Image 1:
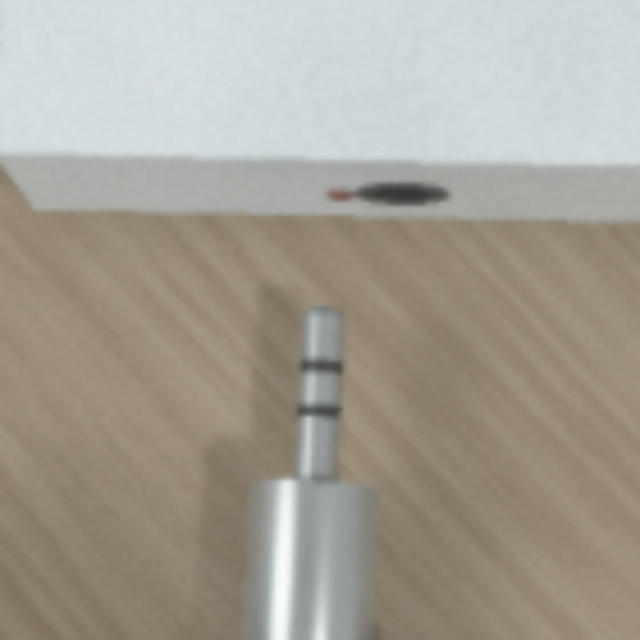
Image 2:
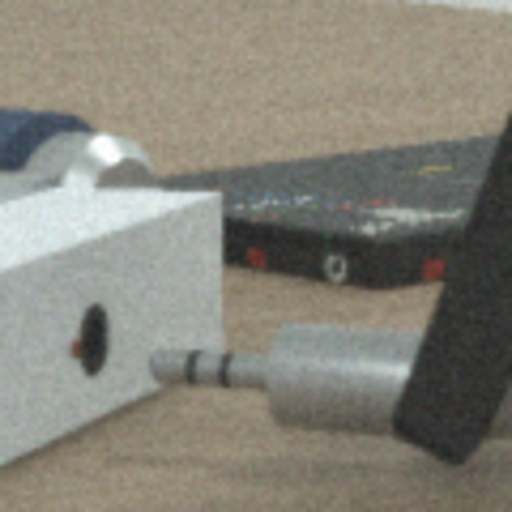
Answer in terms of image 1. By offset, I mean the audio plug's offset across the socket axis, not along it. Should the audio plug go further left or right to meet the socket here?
right
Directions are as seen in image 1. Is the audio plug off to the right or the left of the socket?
It's off to the left.
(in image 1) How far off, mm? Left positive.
5.8 mm
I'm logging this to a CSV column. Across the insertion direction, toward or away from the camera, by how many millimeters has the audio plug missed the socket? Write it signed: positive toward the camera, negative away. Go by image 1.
-1.0
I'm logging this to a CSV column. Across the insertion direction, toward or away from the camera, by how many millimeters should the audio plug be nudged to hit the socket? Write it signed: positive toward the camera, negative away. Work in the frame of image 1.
1.0
